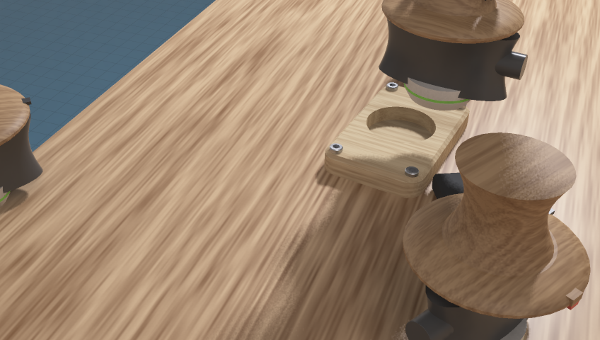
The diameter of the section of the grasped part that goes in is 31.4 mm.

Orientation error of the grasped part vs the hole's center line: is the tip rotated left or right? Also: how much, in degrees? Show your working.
Tip at [438, 96]
30 mm back along its center line: [448, 32]
If it were straight, that would be at [448, 33]
The difference has a component of 0.6 px right
At about 2.43 px/mm, that's 0.6 / 2.43 = 0.2 mm
Its top leans asin(0.2 / 30) = 0° that way
Final answer: 0 deg
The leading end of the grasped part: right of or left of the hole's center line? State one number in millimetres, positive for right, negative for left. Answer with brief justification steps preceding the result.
Tip at [438, 96], hole at [401, 124]
Gap along the axis ≈ 23.9 mm
Pushed straight in, it lands at [431, 141]
Its miss has a component of 32.5 px right
Scale that way ≈ 2.17 px/mm
Offset = 32.5 / 2.17 = 15.0 mm
Final answer: 15.0
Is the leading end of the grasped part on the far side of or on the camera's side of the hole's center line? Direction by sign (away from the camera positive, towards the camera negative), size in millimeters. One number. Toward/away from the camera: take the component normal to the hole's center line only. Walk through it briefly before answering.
Tip at [438, 96], hole at [401, 124]
Gap along the axis ≈ 23.9 mm
Pushed straight in, it lands at [431, 141]
Its miss has a component of 13.5 px towards the camera
Scale that way ≈ 1.12 px/mm
Offset = 13.5 / 1.12 = 12.1 mm
Final answer: -12.1
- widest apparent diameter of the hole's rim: 70 px
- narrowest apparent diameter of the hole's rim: 36 px
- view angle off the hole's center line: 59 deg
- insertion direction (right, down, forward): [-0.03, 0.82, 0.58]
